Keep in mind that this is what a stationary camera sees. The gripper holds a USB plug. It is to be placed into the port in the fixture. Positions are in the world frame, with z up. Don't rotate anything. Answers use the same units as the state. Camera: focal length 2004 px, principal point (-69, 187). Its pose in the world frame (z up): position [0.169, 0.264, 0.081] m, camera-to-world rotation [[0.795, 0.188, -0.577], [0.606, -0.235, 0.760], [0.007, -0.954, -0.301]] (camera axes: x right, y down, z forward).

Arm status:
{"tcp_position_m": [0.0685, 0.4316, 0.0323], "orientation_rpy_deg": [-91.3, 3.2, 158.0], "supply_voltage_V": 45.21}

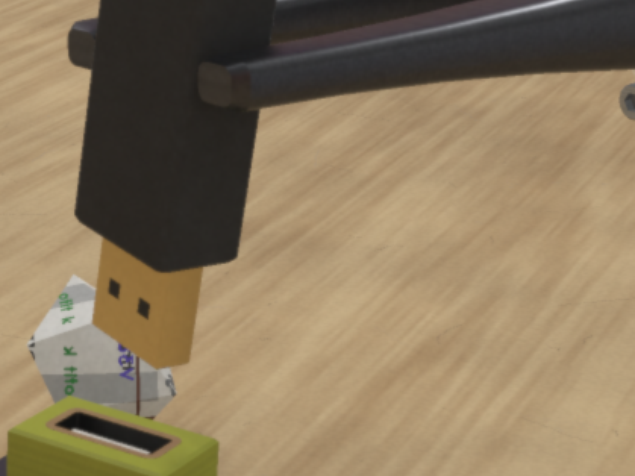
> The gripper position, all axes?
[0.0685, 0.4316, 0.0323]
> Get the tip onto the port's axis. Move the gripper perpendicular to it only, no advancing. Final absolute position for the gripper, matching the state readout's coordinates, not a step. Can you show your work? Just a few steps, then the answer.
Now at [0.0685, 0.4316, 0.0323]
Move by [-0.0013, -0.0026, 0.0000]
x: 0.0685 - 0.0013 = 0.0672
y: 0.4316 - 0.0026 = 0.4290
z: 0.0323 + 0.0000 = 0.0323
So: [0.0672, 0.4290, 0.0323]
